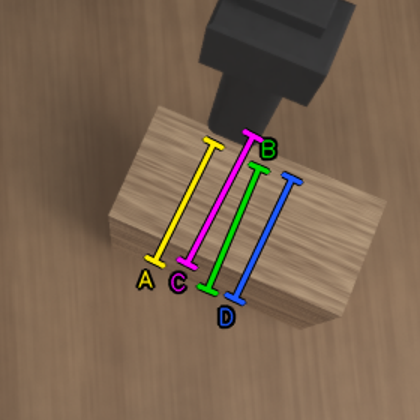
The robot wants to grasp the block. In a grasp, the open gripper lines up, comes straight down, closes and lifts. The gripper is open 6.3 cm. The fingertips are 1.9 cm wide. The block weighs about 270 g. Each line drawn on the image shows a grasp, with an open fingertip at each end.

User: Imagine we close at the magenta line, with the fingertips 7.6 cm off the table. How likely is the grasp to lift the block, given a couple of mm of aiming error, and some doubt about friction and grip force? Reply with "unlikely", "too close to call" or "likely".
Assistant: unlikely
